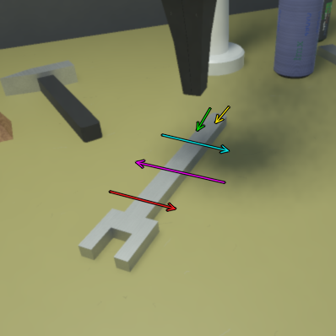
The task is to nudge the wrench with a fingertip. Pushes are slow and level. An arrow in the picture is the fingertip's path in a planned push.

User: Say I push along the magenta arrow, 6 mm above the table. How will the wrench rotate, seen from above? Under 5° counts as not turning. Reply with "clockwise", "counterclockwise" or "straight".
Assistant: counterclockwise
